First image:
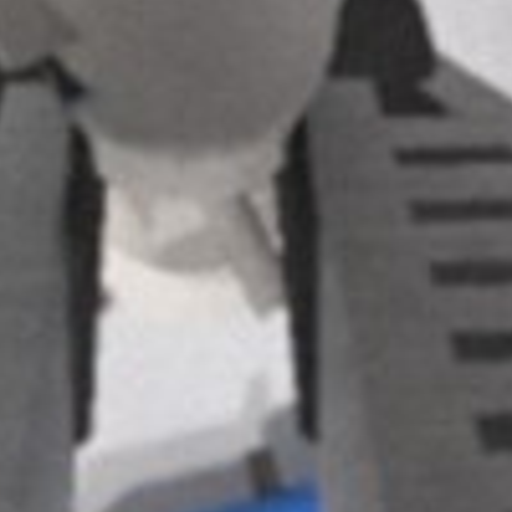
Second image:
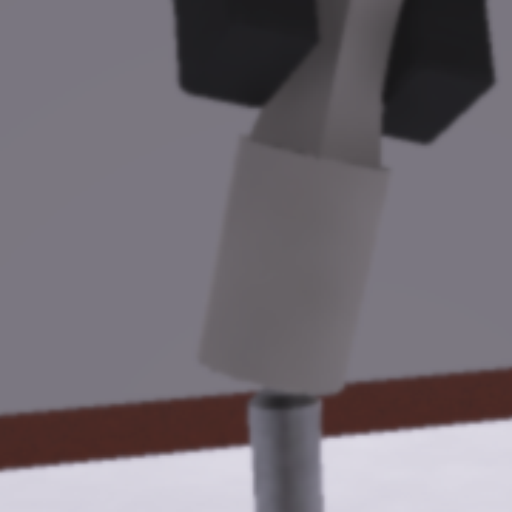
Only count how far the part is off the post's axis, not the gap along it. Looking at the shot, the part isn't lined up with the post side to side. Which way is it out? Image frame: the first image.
Right
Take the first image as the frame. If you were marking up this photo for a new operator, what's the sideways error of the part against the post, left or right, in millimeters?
Right, 1 mm
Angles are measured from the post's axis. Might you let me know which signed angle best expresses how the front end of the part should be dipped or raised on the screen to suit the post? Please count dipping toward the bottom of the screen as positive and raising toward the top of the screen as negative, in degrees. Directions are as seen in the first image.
-6°
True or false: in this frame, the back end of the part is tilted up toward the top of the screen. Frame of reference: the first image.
True
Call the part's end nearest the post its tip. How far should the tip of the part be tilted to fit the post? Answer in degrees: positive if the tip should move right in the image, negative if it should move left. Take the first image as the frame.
-13°
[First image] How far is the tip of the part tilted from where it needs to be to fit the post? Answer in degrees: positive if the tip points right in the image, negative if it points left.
+13°
